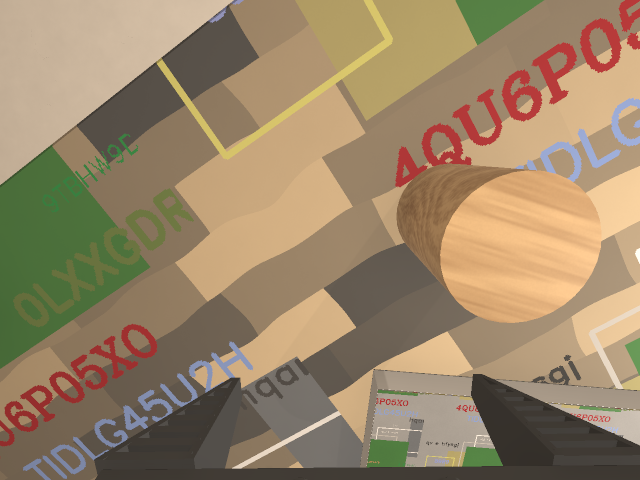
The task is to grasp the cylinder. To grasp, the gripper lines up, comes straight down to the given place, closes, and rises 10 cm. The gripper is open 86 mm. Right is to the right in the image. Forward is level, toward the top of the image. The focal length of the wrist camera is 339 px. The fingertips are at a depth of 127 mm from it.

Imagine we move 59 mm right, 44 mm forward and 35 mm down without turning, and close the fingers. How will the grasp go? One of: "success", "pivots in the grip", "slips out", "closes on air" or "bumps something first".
success

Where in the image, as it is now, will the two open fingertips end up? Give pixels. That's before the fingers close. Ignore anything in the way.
[387, 250] and [584, 246]

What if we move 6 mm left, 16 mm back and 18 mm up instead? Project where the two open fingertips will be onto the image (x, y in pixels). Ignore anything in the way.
[213, 463] and [470, 460]

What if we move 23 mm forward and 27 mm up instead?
[213, 380] and [522, 376]

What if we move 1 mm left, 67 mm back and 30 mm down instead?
[260, 461] and [429, 459]

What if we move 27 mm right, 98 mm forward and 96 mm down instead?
[317, 131] and [467, 127]
